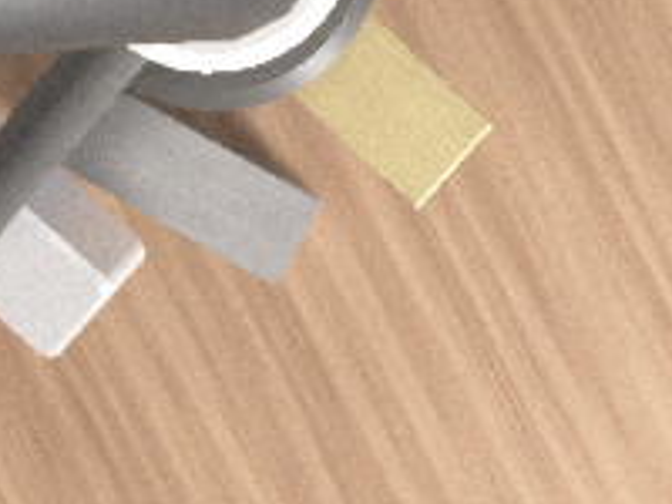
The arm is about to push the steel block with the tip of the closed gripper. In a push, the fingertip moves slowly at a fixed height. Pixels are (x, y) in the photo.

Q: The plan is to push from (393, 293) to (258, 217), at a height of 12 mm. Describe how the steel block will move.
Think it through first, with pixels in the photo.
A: In the photo, it goes mostly left.
The center of mass is at (183, 176).
The push's line passes through the center of mass.
Pushing left, through the center of mass, slides it with almost no turn.
Answer: It slides along with almost no turn.
